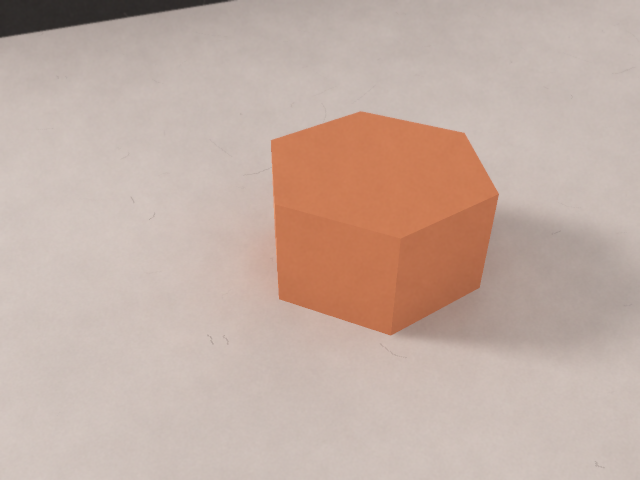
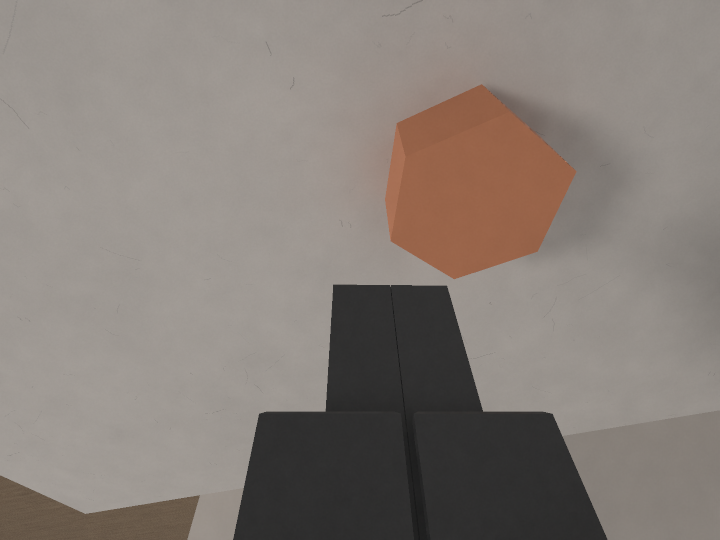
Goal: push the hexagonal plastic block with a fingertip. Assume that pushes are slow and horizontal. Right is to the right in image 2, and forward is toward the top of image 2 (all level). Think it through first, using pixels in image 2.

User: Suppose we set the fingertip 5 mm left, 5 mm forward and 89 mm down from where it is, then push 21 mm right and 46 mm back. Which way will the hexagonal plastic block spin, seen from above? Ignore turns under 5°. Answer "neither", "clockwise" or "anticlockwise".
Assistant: Center of mass: (467, 187)
Path: (361, 149) to (402, 237)
Looking along the push, its line passes 37 mm right of the center of mass.
Pushing on the right turns it counterclockwise.
Answer: anticlockwise
